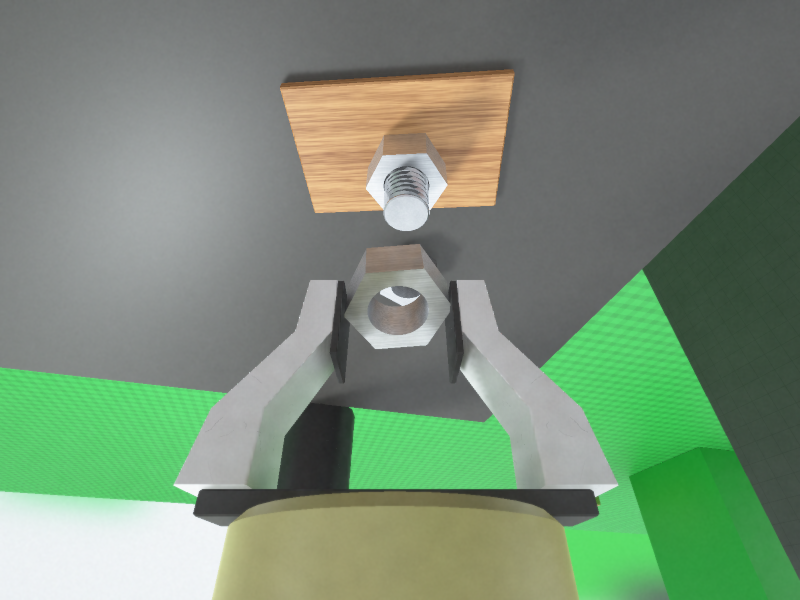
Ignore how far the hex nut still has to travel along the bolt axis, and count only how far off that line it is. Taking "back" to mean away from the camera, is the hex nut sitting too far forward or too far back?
too far back
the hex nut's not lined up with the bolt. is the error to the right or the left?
to the left
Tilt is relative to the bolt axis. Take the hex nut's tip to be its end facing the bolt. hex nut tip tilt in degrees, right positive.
-3
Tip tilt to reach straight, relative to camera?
15° toward the camera.
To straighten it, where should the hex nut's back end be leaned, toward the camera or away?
It should be leaned away from the camera.
